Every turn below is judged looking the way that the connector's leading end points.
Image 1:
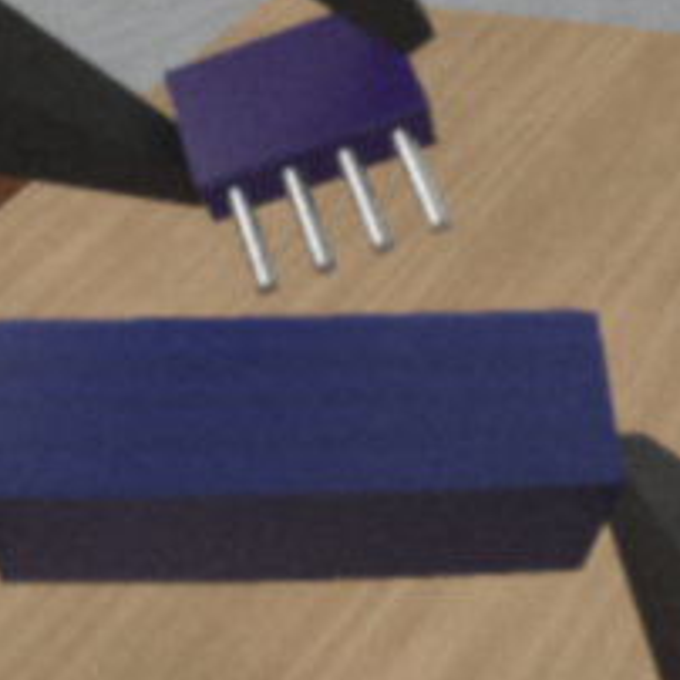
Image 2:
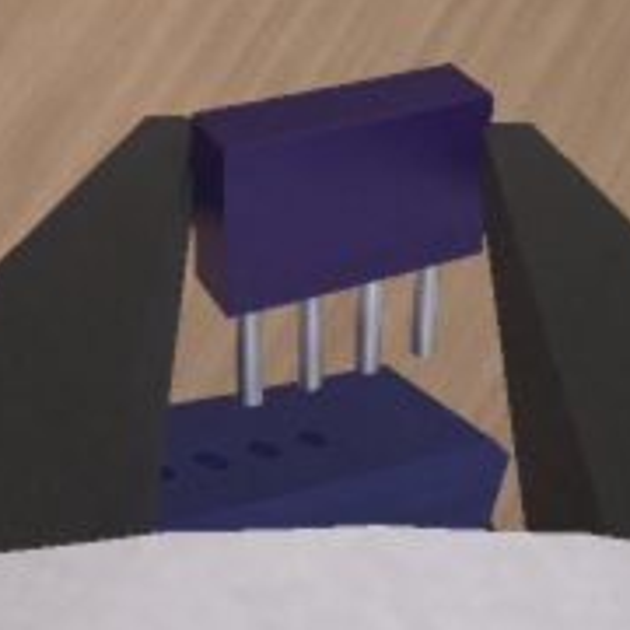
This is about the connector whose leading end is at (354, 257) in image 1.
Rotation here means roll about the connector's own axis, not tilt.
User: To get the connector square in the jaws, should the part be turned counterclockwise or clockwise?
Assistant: Clockwise
